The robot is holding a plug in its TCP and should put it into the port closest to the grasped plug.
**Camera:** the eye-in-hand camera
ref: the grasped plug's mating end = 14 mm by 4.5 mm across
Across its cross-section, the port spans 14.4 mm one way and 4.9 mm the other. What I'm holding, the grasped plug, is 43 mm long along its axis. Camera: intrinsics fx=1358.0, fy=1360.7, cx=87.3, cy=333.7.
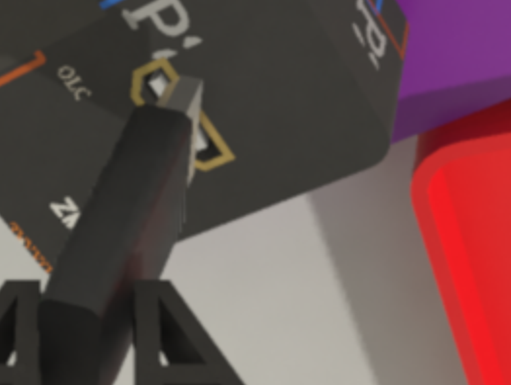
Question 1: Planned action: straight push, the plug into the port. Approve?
Not yet. Swing the plug's back end 3° to the right, pivoting on its tip. Twist it 37° anticlockwise, as seen from its back end. Shift the plug 0.6 mm to the left and 2.2 mm further from the camera. Then guide it straight in.
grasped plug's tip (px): (180, 123)
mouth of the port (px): (177, 118)
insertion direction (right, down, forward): [0.25, -0.67, 0.70]
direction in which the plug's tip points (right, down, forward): [0.31, -0.66, 0.68]
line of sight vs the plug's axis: 37°
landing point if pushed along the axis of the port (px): (186, 106)
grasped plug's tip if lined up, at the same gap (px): (171, 135)
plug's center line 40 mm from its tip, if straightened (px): (99, 347)
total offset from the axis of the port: 2.2 mm
